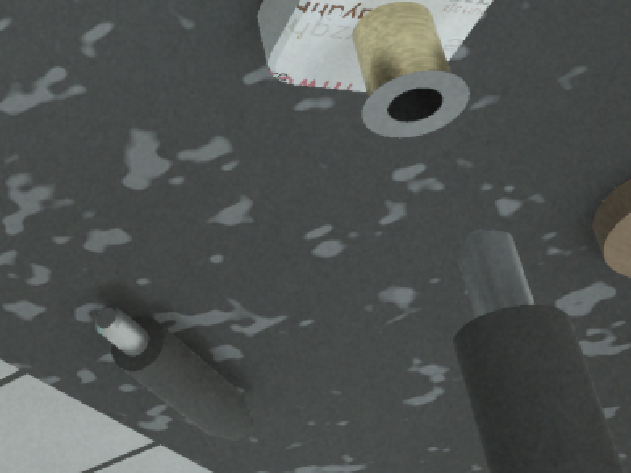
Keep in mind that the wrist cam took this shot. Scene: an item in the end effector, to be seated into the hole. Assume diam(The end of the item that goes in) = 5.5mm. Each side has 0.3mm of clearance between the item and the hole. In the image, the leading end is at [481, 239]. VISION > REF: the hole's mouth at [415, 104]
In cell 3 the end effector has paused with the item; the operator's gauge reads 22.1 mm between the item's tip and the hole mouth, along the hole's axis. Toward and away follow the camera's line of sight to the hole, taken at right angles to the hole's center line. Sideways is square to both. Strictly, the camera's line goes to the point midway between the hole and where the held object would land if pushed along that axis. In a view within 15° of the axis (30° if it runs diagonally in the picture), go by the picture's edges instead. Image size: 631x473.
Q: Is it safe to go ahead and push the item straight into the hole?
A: No. Move the item 2 mm to the left and 4 mm away from the viewer. Then guide it straight in.

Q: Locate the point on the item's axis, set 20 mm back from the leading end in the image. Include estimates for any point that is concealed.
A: [538, 418]

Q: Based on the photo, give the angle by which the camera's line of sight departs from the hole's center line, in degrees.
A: 53°

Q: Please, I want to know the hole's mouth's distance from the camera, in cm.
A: 15.3 cm

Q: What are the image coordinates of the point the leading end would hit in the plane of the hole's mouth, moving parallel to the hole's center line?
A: [430, 75]

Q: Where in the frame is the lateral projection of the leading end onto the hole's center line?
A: [463, 266]

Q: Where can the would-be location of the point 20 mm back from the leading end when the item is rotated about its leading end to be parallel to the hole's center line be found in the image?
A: [538, 418]

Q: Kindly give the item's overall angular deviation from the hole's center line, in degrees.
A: 0°
